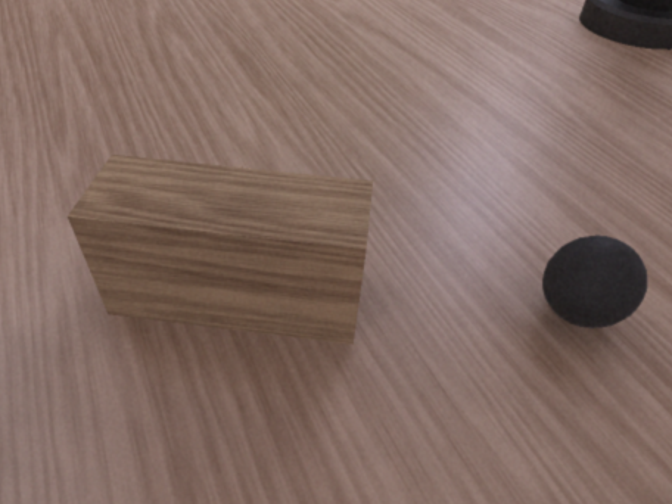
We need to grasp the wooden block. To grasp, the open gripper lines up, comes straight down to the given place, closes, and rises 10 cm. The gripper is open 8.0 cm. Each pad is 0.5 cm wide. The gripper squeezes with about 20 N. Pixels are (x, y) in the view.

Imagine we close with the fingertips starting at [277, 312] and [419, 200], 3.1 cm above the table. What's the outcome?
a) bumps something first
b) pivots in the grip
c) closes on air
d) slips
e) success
d
